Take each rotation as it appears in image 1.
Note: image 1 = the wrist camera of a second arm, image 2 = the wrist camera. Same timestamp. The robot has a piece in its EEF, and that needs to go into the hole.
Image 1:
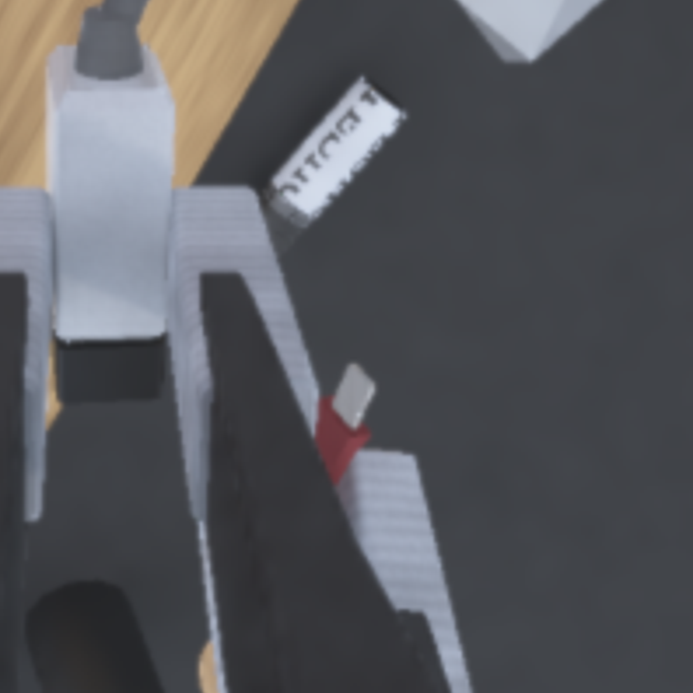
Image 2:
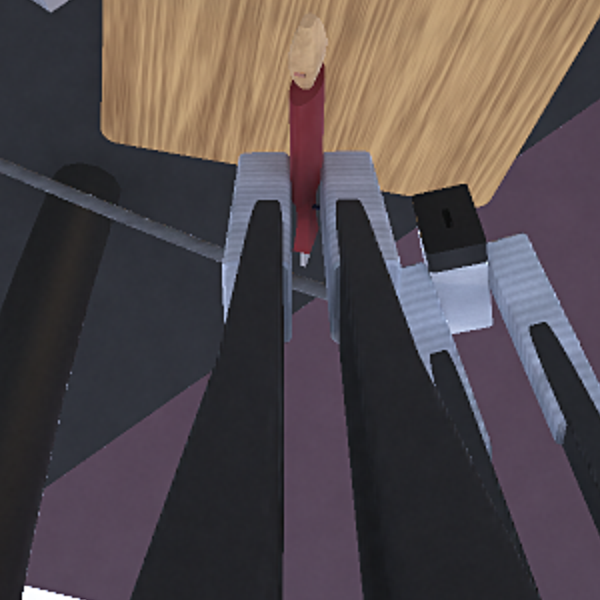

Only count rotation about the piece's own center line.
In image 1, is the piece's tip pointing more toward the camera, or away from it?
toward
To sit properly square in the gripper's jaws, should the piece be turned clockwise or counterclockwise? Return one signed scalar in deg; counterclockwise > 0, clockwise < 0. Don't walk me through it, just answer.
-17.4
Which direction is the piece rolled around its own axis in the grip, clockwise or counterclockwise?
counterclockwise
